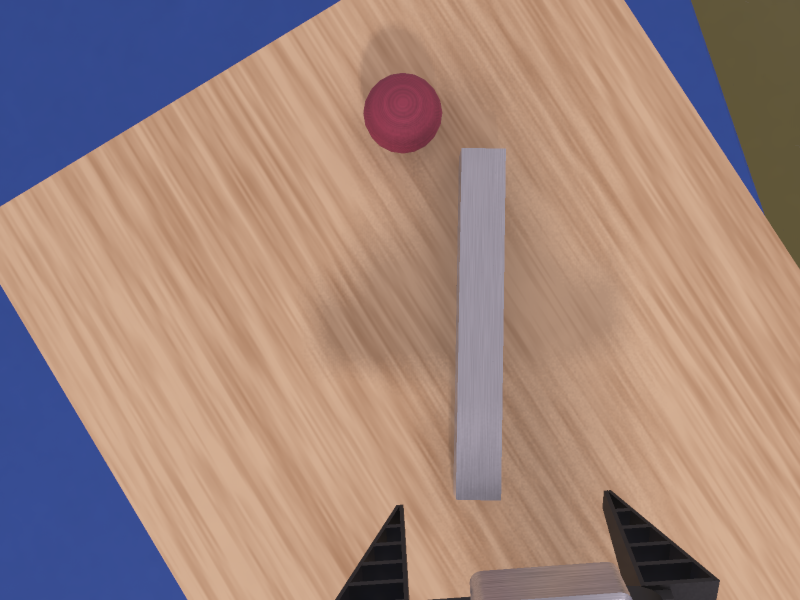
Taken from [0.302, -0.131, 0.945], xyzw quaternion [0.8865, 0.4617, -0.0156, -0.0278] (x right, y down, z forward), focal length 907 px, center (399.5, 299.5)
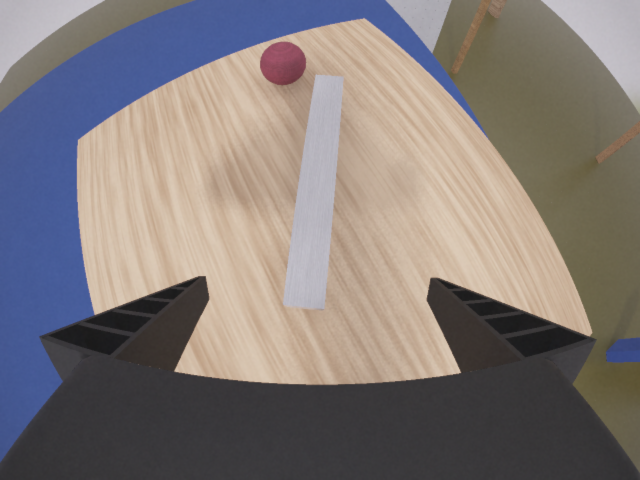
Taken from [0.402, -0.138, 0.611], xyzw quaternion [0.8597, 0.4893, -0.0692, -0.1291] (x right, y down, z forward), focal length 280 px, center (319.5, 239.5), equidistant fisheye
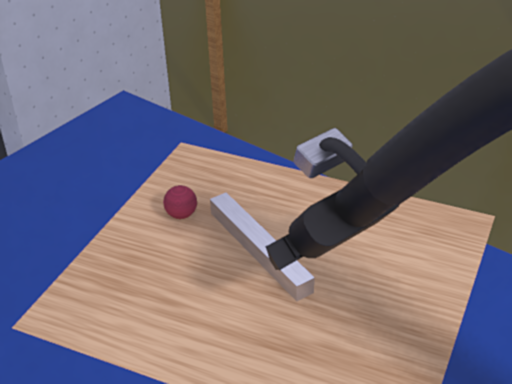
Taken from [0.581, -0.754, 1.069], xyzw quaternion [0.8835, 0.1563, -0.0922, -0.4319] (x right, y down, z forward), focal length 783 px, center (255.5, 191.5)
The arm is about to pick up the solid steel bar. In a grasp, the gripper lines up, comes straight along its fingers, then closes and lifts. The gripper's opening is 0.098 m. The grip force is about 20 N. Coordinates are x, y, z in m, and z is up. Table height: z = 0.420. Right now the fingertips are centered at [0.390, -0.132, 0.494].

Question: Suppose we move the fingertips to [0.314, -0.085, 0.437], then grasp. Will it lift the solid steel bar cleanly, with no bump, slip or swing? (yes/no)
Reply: yes

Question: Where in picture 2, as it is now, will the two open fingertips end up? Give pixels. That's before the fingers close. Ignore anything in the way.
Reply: [251, 174] and [386, 174]
